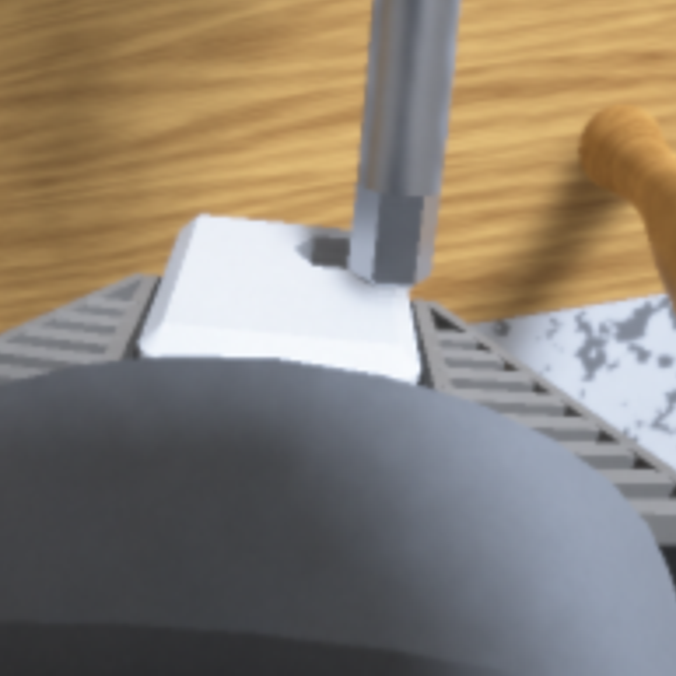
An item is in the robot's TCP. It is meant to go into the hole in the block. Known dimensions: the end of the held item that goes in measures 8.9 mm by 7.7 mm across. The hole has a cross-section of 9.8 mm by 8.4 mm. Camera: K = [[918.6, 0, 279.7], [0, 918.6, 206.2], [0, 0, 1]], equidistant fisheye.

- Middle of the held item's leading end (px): (389, 276)
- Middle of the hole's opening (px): (334, 252)
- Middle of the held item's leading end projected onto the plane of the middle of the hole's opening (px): (387, 287)
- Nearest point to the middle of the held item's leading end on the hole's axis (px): (336, 242)

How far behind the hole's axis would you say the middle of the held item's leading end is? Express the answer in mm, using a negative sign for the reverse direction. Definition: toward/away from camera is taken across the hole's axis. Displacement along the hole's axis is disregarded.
-7.3

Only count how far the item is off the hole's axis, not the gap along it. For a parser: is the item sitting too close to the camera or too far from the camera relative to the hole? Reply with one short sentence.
It is too close to the camera.

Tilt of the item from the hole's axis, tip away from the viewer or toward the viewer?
Toward

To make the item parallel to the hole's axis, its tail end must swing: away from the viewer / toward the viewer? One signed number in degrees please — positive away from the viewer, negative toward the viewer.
-6

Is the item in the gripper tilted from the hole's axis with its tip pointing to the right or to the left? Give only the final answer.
Right
